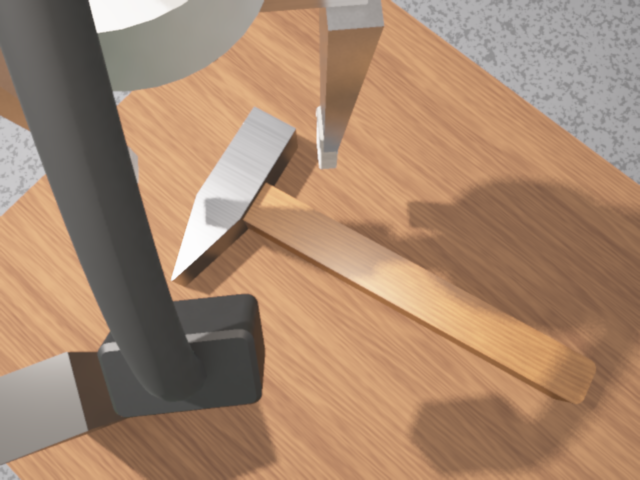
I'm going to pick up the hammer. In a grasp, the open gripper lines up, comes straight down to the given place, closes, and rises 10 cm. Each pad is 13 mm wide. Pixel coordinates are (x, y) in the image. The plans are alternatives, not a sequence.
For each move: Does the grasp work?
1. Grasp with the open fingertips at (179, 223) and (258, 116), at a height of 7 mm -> No
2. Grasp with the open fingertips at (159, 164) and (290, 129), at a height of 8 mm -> No
